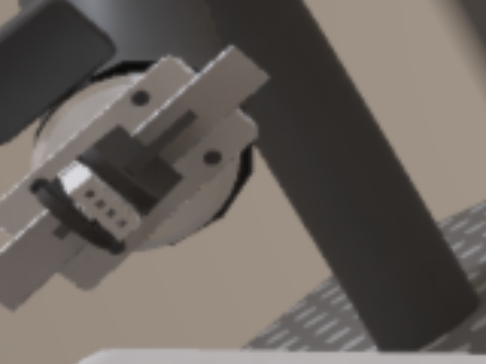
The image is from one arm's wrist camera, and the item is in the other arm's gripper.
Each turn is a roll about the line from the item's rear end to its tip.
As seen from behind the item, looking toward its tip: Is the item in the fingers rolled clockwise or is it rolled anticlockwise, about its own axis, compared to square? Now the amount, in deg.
anticlockwise, 5°
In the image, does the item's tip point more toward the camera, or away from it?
toward
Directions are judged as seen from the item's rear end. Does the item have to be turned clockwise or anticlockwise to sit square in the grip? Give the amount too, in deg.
clockwise, 5°
